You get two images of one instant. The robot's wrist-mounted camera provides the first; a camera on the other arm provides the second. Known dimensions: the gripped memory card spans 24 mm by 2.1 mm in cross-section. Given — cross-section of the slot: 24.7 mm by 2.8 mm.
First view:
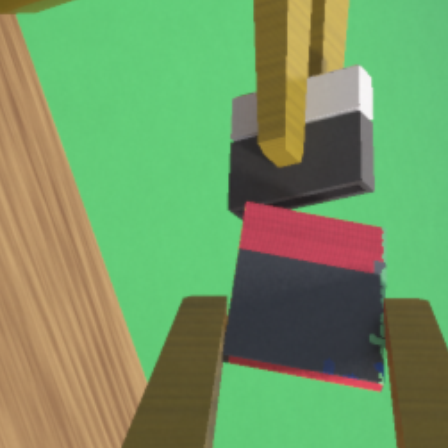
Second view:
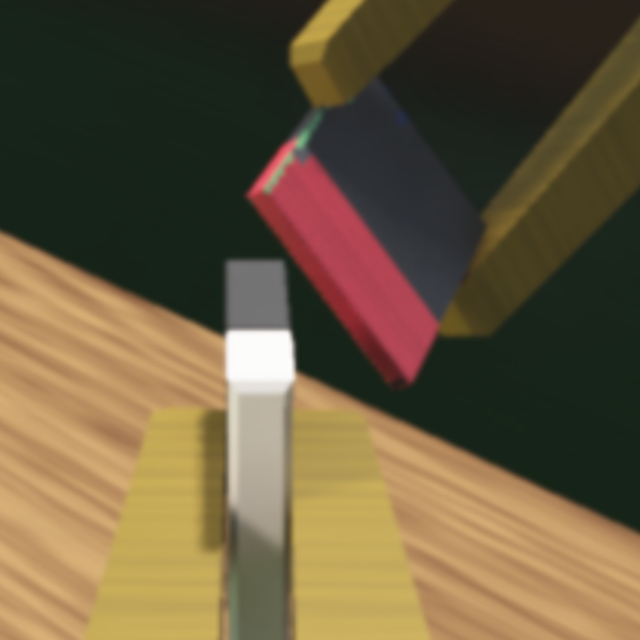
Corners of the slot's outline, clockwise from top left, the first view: (236, 211), (358, 184), (365, 190), (244, 216)
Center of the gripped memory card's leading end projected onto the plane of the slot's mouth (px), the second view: (333, 326)

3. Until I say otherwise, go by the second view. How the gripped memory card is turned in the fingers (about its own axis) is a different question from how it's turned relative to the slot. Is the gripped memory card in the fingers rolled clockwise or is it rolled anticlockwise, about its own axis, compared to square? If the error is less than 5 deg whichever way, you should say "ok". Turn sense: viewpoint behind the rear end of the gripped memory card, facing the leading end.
Clockwise
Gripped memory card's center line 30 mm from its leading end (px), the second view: (412, 152)
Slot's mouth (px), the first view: (299, 201)

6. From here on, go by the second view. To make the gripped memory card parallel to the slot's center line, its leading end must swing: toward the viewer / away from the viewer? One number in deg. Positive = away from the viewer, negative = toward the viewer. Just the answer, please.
-5.3

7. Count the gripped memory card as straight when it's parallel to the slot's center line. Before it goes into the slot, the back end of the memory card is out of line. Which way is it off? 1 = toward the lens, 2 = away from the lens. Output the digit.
1
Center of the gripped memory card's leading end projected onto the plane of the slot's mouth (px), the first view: (315, 176)
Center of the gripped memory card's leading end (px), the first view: (315, 218)

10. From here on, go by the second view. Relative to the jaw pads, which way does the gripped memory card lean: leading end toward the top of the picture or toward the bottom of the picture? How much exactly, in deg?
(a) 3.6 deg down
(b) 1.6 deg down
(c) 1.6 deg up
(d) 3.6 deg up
d

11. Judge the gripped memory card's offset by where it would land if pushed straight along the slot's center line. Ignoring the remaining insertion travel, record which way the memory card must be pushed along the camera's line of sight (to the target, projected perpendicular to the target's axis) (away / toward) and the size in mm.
Away, 6 mm
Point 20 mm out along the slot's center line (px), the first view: (298, 309)
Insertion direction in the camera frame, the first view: [0.02, -0.83, 0.56]
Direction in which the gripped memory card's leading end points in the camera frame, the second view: [-0.36, 0.34, -0.87]

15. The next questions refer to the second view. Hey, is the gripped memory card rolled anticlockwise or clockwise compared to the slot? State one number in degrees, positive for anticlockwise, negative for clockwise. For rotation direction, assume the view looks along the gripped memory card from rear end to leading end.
-37.8

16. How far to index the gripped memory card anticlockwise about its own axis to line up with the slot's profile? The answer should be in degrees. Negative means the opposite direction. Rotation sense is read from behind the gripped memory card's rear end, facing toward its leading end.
+37.8

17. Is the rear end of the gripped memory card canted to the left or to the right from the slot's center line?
Right
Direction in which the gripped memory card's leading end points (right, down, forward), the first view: [0.09, -0.56, 0.82]
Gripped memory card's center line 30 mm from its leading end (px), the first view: (303, 362)
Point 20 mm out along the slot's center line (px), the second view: (250, 302)
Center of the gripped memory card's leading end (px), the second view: (329, 290)
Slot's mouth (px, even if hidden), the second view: (254, 394)
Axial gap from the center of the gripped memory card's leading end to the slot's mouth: 8 mm

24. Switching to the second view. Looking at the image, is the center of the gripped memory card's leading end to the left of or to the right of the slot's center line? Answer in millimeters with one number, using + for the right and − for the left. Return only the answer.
+8

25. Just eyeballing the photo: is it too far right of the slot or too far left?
It's too far right.
